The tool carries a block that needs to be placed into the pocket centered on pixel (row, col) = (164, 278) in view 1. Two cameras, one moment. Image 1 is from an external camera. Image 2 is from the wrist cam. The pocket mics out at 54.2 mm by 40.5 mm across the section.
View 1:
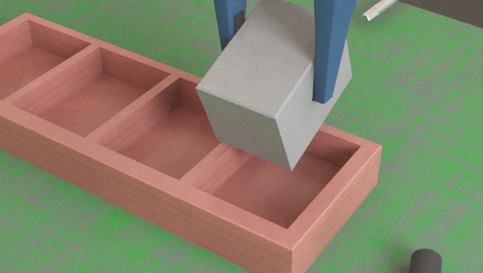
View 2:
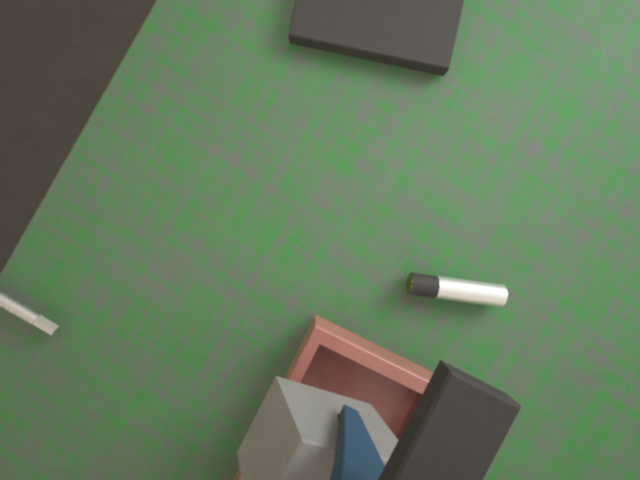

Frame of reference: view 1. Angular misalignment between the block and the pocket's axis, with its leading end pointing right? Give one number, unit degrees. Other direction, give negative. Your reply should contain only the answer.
10.9
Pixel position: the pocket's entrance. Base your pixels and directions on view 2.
(355, 413)
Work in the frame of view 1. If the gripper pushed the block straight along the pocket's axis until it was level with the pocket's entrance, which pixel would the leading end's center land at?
(284, 131)
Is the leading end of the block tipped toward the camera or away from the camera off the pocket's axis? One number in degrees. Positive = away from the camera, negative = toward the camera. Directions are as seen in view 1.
19.2
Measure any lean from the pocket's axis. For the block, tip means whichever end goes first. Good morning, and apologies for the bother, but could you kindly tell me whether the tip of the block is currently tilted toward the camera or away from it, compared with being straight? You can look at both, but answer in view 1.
Away
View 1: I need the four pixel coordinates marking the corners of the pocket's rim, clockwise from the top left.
(189, 185), (270, 111), (361, 145), (287, 229)
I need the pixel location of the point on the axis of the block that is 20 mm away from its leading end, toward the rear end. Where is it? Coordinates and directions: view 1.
(276, 76)
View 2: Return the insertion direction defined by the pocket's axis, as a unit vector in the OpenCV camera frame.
[0.00, -0.02, 1.00]
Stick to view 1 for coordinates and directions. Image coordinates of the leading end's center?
(285, 109)
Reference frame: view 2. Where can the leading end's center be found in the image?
(307, 425)
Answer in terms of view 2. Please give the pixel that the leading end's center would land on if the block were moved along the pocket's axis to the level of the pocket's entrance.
(308, 411)
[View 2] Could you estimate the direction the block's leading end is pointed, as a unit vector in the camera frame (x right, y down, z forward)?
[-0.33, -0.19, 0.92]
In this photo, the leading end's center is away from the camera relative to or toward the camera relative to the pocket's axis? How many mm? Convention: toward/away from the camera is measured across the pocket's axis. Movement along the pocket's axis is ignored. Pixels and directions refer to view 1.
20 mm away
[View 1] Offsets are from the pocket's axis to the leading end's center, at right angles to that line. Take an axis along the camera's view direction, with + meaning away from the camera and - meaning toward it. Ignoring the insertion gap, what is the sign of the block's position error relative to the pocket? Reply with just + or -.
+
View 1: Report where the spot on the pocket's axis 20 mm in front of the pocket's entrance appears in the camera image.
(279, 120)
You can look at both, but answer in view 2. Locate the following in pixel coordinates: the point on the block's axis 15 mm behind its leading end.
(320, 454)
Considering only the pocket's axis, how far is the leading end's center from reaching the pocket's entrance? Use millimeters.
11 mm
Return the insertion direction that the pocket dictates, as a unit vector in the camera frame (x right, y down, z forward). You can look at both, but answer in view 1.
[0.00, 0.80, 0.61]
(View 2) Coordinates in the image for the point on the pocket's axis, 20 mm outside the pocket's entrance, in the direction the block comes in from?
(360, 441)
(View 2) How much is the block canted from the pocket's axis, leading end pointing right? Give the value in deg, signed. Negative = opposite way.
-18.6
